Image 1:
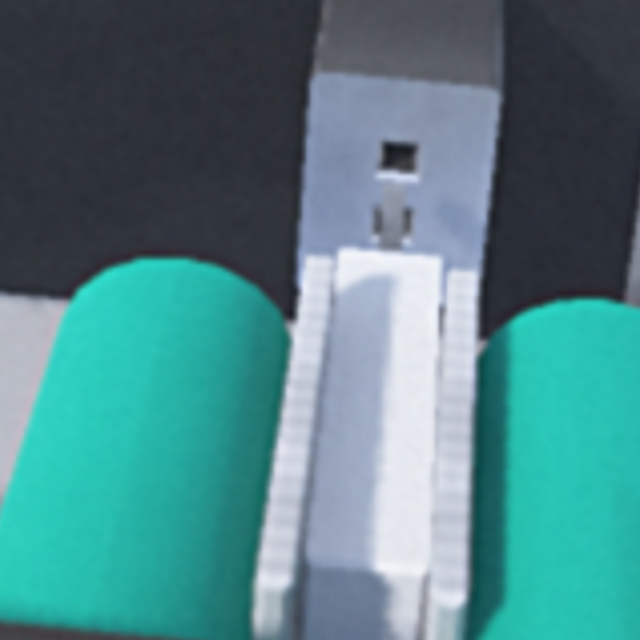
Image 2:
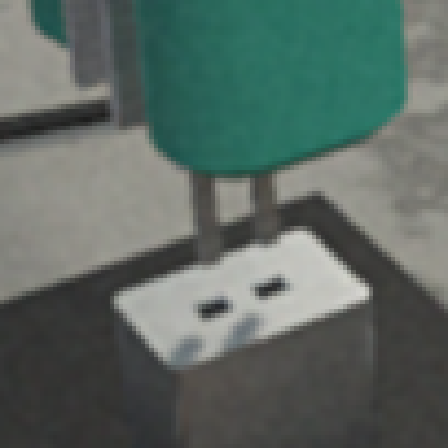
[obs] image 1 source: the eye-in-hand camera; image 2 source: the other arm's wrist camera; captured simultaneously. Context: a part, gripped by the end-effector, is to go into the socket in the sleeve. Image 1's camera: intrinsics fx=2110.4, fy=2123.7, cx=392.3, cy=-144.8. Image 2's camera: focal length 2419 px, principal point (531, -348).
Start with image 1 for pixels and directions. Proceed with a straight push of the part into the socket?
Yes. It's lined up and straight, so slide it straight in.
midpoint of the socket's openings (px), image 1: (396, 192)
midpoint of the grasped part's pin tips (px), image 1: (391, 225)
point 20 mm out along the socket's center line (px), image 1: (378, 387)
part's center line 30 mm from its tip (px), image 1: (365, 559)
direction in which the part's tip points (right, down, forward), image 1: [0.04, -0.42, 0.91]
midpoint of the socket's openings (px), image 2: (241, 296)
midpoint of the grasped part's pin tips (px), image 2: (239, 251)
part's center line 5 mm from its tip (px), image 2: (234, 197)
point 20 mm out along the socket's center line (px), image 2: (219, 77)
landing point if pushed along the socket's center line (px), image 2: (243, 294)
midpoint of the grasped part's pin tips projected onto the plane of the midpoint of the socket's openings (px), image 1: (394, 190)

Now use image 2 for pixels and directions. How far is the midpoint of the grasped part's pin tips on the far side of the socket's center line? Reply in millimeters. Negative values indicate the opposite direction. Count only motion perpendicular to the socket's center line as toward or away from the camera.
0.2
